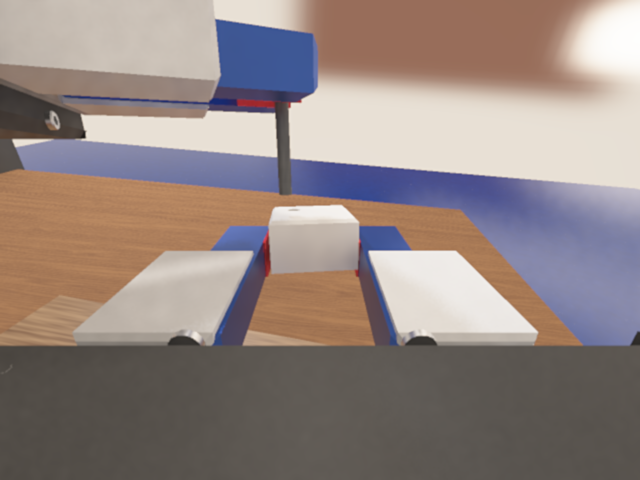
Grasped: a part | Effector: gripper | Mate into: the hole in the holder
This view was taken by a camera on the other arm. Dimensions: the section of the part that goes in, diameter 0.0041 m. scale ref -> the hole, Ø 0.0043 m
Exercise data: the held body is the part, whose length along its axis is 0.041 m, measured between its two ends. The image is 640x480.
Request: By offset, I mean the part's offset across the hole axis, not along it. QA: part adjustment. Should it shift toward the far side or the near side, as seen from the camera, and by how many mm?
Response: Far side, 7.4 mm
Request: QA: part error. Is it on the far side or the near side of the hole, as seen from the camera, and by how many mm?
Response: Near side, 7.4 mm
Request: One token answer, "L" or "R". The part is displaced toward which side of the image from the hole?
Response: L
